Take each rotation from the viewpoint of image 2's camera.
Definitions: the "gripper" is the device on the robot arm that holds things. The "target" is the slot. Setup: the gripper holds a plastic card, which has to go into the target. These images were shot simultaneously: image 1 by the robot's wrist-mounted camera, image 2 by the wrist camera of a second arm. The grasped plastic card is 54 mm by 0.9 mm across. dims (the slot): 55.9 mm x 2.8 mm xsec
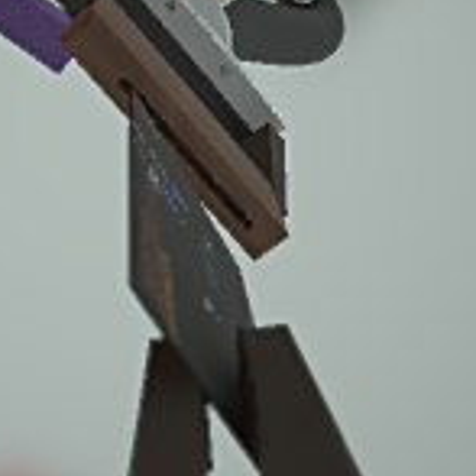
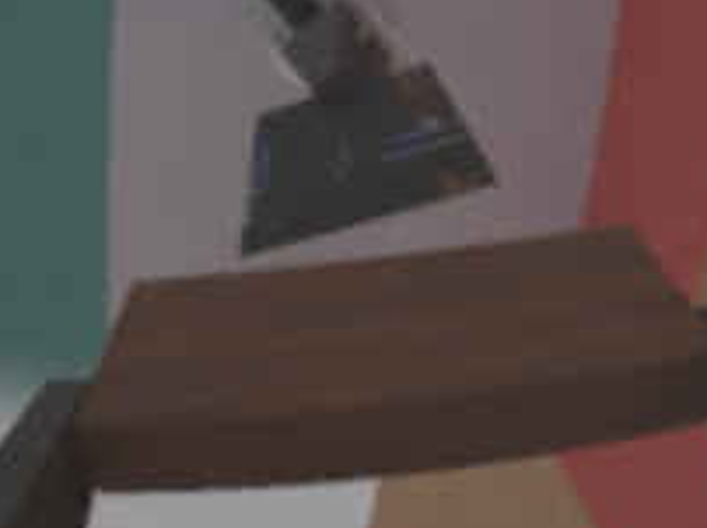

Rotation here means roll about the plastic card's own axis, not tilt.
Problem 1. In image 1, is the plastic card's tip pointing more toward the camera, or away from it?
away
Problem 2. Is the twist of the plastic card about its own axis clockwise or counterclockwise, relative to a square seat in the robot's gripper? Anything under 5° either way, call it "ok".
clockwise
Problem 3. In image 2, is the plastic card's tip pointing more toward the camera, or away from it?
toward
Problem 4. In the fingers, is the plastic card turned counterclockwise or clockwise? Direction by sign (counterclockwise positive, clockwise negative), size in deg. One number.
-23
